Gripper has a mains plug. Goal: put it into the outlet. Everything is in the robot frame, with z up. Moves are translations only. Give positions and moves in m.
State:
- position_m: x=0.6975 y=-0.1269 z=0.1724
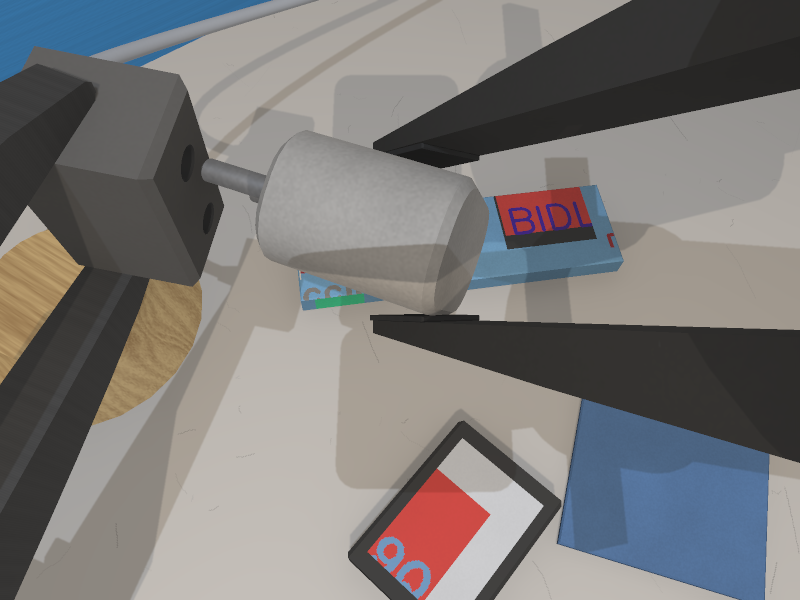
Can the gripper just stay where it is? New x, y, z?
x=0.6975 y=-0.1269 z=0.1724
